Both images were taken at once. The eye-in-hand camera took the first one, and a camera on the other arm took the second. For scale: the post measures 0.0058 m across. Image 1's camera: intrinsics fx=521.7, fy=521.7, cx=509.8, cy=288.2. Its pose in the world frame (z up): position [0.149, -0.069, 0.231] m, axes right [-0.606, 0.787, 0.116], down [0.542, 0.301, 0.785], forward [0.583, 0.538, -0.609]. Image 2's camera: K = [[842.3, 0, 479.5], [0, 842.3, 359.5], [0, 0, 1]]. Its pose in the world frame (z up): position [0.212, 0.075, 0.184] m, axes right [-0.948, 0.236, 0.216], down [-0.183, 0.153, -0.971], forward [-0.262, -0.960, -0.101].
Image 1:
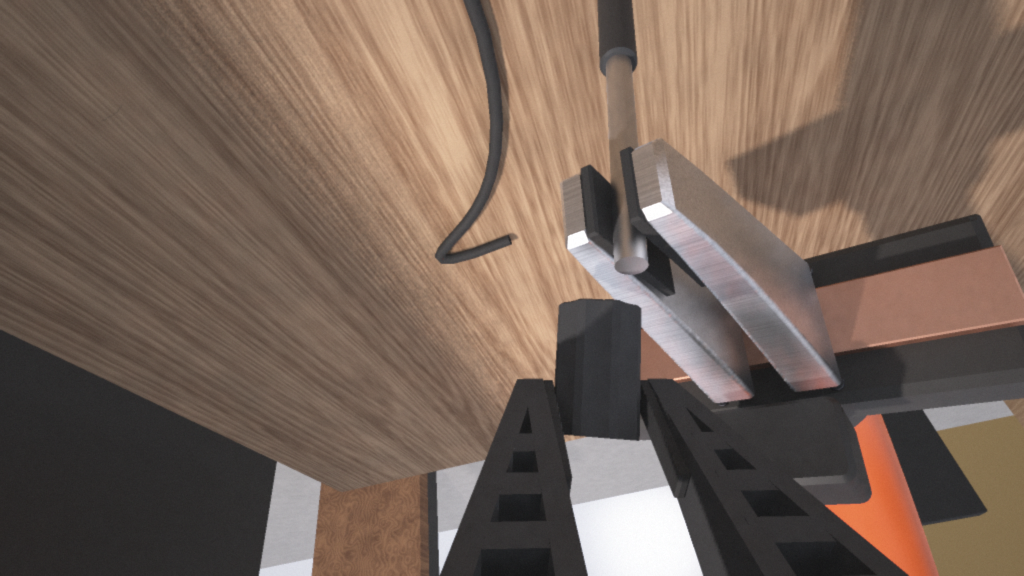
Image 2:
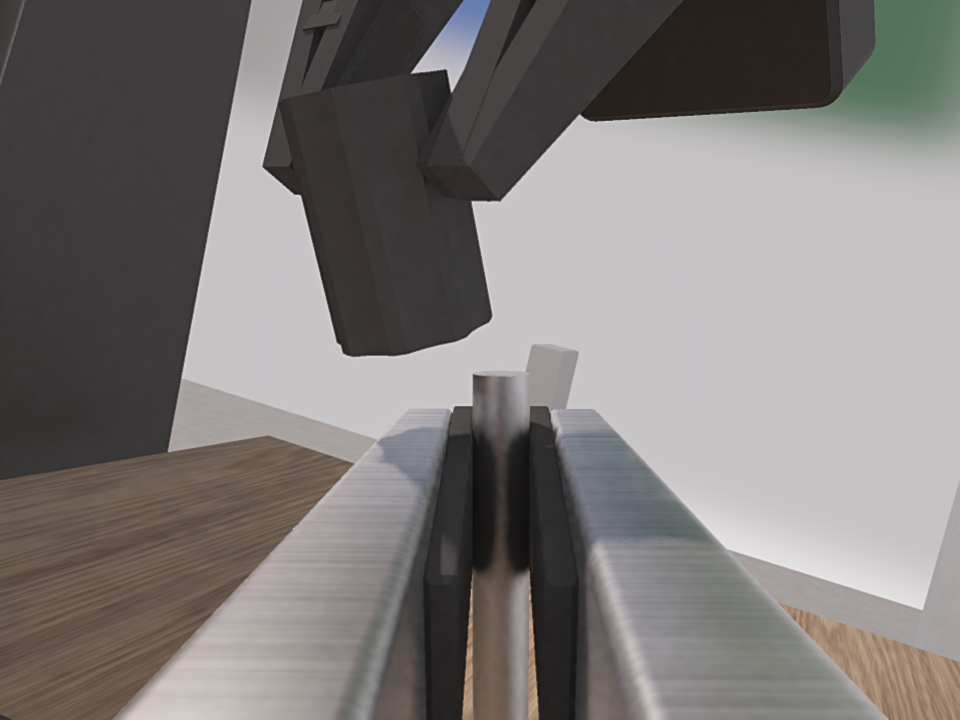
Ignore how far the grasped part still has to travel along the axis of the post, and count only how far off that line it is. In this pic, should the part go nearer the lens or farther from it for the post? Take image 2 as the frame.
Farther
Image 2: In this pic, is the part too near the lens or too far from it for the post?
Too near
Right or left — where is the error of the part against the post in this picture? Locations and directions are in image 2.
Left
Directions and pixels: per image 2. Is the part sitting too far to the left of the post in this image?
Yes
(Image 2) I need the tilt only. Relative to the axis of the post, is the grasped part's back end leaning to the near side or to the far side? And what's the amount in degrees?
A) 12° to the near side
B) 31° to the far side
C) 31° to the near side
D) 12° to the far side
A
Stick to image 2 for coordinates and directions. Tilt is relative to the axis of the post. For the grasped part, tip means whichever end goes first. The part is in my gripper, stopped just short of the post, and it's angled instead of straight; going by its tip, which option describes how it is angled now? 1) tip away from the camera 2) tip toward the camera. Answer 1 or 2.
1
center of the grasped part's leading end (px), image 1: [599, 308]
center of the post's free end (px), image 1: [631, 265]
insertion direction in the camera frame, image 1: [0.07, -0.86, 0.51]
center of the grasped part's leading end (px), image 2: [414, 332]
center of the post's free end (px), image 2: [501, 373]
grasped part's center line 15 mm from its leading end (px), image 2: [381, 175]
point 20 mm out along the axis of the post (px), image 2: [501, 171]
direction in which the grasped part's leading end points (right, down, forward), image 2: [0.18, 0.94, 0.29]
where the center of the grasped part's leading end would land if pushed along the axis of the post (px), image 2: [415, 377]
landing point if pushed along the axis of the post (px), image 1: [599, 287]
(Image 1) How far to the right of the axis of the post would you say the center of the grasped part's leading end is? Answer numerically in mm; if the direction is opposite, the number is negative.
-5.8
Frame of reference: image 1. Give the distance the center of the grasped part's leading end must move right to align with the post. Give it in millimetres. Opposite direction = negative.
5.8
